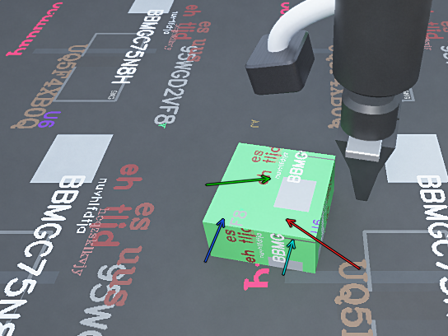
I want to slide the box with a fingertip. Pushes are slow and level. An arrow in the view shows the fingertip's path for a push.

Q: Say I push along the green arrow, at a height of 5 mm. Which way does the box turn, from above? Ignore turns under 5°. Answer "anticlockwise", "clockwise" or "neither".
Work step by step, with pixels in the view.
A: The push goes from (206, 184) to (269, 178).
In the view, it goes mostly right.
The center of mass is at (274, 204). Projected to the push's height, it's at (276, 217).
The push's line passes above the center of mass.
Pushing right, above the center of mass, turns it clockwise.
Answer: clockwise
